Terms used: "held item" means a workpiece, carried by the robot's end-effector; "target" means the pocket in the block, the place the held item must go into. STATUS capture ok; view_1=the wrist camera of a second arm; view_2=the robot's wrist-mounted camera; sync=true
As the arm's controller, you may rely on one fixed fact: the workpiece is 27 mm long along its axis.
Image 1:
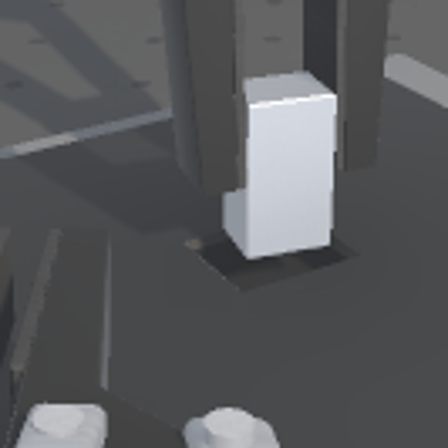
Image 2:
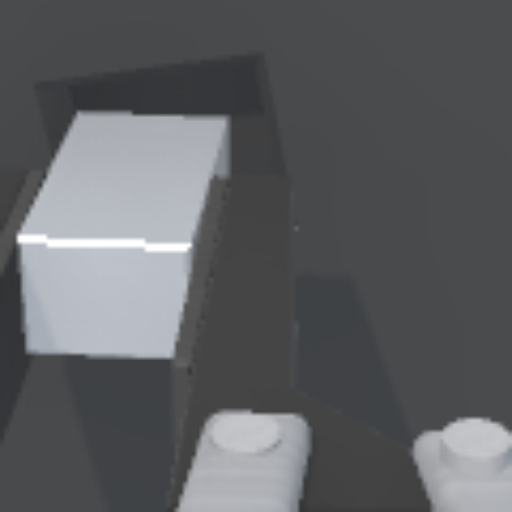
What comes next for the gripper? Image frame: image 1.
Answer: Twist the workpiece 10 deg counterclockwise, as seen from its back end. Then slide it straight in.
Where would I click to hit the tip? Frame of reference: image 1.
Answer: [276, 238]
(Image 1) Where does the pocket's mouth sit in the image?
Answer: [270, 248]
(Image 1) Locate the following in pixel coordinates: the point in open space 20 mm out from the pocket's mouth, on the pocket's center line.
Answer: [269, 138]
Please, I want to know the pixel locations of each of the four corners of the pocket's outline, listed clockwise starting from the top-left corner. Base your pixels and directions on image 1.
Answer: [192, 243], [295, 213], [350, 254], [243, 287]
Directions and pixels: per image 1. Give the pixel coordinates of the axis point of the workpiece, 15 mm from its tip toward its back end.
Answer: [278, 155]
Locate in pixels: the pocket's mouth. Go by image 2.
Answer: [168, 158]
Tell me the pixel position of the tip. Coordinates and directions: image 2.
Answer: [155, 165]
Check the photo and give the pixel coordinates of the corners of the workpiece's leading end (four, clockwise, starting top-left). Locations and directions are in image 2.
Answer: [79, 110], [228, 116], [229, 219], [84, 213]
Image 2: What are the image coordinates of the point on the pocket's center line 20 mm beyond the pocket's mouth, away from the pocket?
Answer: [141, 253]
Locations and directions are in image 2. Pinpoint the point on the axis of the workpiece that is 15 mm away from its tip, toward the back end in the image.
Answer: [129, 236]
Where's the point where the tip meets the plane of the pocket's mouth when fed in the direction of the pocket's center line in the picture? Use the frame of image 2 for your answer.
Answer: [157, 158]
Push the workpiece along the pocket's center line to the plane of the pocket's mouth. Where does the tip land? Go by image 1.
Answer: [276, 247]
